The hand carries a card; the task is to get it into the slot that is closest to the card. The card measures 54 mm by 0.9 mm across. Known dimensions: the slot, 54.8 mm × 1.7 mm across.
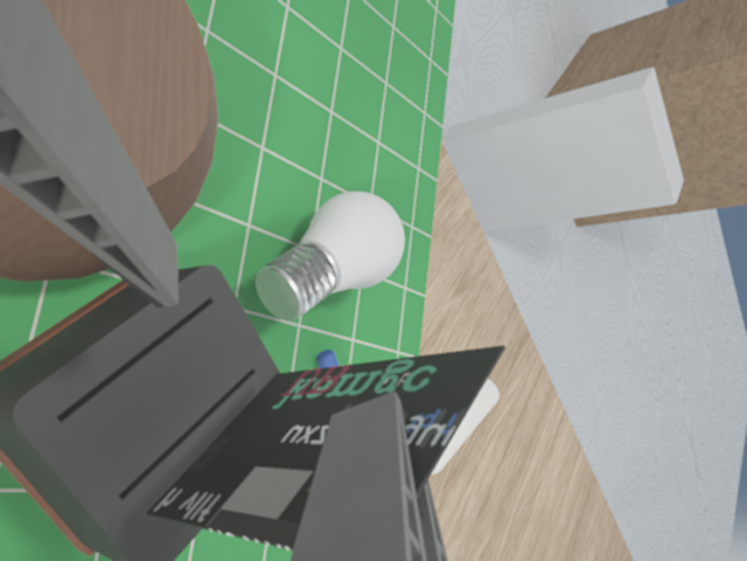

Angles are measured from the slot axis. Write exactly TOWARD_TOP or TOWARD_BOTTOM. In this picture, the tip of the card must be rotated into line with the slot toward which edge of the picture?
TOWARD_TOP
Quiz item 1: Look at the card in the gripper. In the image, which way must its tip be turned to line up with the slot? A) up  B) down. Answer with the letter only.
A
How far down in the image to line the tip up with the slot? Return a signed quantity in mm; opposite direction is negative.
-2
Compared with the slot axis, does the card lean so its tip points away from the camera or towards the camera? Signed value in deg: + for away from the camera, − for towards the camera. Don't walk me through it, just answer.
6.4
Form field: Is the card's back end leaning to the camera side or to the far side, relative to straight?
The back end leans 6.4° to the camera side.
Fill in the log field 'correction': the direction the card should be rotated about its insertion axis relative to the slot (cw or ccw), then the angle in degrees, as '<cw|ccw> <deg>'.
cw 2.0
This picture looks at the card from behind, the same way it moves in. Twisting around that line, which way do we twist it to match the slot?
Clockwise.
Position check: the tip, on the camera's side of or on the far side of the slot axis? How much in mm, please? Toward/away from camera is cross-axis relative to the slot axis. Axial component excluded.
0 mm
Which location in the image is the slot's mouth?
(194, 427)
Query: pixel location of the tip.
(218, 437)
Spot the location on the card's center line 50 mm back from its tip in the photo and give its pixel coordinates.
(327, 438)
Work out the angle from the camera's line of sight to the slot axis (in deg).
32.6°
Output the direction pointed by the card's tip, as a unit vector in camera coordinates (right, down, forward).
[-0.68, 0.17, 0.71]
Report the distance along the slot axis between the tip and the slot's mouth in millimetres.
13 mm
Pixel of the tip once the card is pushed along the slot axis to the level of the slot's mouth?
(193, 432)
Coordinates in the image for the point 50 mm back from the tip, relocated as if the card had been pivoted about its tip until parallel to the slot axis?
(342, 460)
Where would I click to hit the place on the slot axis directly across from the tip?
(220, 431)
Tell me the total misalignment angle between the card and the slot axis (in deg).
7.9°
